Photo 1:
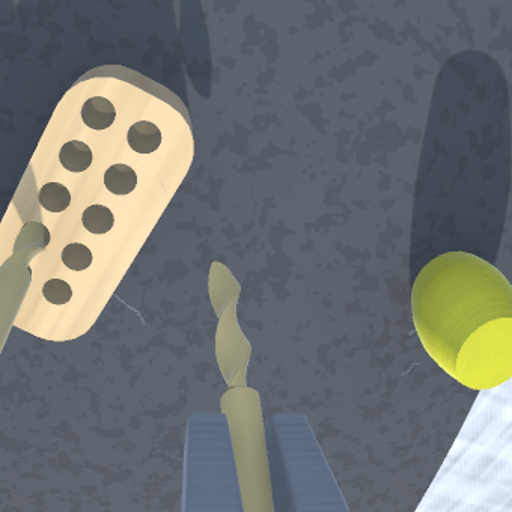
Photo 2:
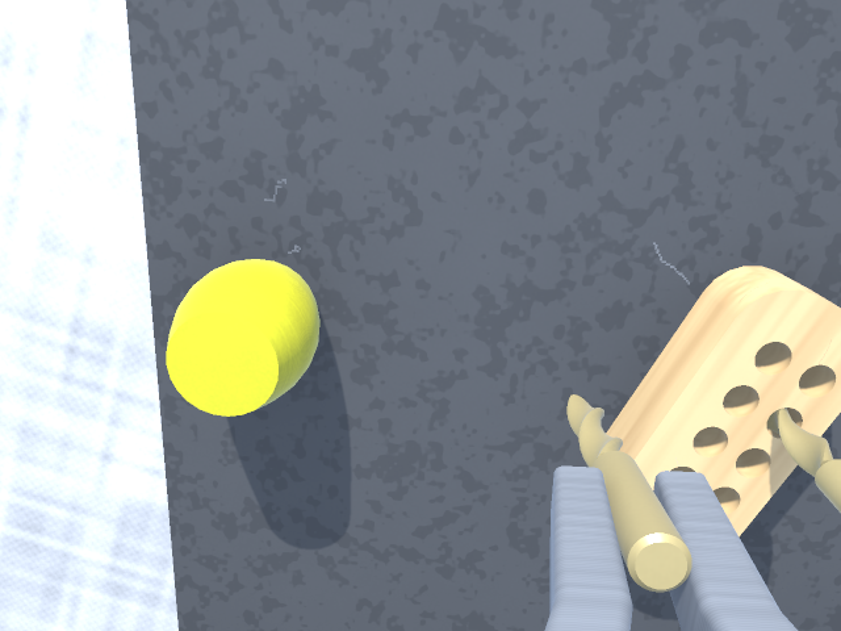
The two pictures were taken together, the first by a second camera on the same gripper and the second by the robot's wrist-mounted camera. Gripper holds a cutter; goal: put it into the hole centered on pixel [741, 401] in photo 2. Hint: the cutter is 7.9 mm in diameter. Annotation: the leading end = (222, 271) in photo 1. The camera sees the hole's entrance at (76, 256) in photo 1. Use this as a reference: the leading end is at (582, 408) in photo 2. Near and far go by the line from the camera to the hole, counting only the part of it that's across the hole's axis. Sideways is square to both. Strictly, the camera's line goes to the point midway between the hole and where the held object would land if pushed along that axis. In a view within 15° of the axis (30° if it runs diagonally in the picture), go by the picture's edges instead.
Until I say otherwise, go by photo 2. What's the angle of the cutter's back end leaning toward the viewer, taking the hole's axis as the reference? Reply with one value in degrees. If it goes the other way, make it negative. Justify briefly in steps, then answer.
If it were straight, the cutter would be seen about 29° from end-on
It's seen about 17° from end-on
Its back end leans 29 - 17 = 12° toward the viewer, so its leading end points away from the viewer
Answer: 12
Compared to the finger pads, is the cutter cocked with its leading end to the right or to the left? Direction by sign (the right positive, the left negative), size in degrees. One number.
0
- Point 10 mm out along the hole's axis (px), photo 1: (70, 275)
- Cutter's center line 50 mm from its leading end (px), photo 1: (244, 440)
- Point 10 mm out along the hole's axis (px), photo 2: (759, 422)
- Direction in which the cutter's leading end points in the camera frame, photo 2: [0.09, -0.14, 0.99]
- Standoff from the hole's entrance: 4.1 mm
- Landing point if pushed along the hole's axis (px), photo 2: (579, 400)
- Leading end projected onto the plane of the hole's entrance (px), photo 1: (220, 263)
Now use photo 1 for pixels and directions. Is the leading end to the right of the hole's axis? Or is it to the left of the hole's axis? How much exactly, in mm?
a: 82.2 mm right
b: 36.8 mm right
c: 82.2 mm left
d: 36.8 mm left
b
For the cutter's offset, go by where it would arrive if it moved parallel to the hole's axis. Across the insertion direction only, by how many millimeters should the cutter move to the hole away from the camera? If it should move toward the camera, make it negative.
+1.8 mm
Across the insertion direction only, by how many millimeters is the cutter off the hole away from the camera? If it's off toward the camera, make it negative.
-1.8 mm
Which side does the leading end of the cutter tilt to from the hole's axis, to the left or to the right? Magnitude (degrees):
Left, 4 degrees
